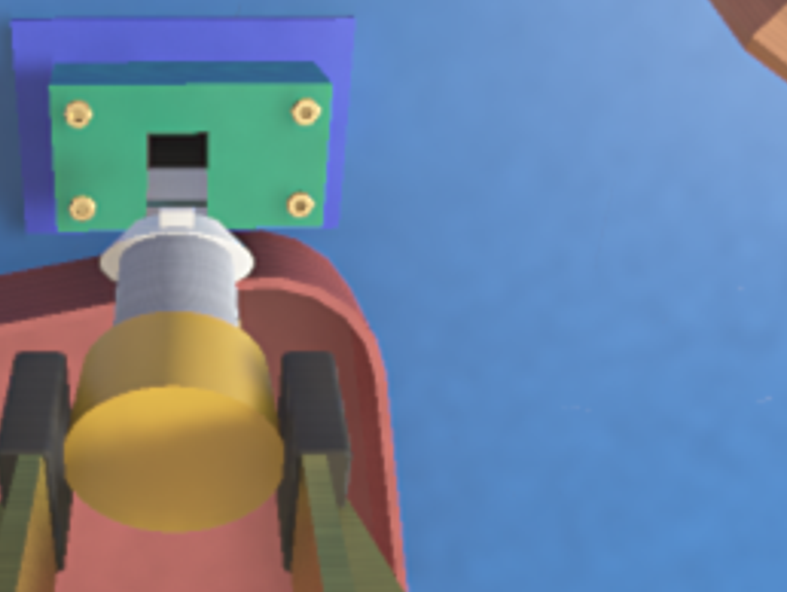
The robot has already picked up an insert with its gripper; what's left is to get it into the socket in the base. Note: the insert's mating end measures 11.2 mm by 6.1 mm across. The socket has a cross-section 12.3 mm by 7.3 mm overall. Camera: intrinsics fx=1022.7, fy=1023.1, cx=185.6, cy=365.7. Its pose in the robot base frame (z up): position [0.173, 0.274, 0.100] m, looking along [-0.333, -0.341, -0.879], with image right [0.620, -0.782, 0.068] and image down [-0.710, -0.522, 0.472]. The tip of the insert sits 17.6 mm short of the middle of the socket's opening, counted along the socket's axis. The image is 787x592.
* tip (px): (177, 182)
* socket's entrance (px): (177, 151)
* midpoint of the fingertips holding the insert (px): (174, 412)
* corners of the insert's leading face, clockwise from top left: (149, 169), (205, 169), (204, 195), (150, 195)
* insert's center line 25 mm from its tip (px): (176, 251)
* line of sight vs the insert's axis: 28.5°
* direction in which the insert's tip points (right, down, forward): [0.00, -0.62, 0.78]
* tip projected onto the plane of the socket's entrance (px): (172, 156)
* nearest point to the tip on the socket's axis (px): (183, 177)
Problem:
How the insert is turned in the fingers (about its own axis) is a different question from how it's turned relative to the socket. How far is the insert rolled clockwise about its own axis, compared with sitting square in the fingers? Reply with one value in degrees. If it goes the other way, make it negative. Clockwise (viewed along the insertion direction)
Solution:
0.0
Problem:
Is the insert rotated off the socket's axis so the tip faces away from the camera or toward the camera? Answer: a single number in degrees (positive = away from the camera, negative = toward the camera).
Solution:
-9.5
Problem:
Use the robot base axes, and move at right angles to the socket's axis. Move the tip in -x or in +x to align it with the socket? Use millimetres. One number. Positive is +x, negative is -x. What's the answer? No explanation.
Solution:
1.5
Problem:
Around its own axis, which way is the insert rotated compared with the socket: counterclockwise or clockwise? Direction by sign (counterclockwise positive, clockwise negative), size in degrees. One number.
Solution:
0.7
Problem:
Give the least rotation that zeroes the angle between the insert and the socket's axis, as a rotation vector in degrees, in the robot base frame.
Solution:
[-3, 11, 0]
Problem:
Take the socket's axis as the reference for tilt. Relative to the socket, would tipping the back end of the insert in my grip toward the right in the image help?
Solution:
Yes
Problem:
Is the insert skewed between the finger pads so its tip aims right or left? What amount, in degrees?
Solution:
0.0°
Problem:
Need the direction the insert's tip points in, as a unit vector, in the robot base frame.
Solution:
[0.18, 0.06, -0.98]
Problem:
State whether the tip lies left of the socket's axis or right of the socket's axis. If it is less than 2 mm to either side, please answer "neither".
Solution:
neither
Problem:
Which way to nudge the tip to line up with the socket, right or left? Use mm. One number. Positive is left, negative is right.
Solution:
-1.3
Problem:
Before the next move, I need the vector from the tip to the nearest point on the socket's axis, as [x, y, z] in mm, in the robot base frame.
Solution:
[1.5, -0.2, 0.0]
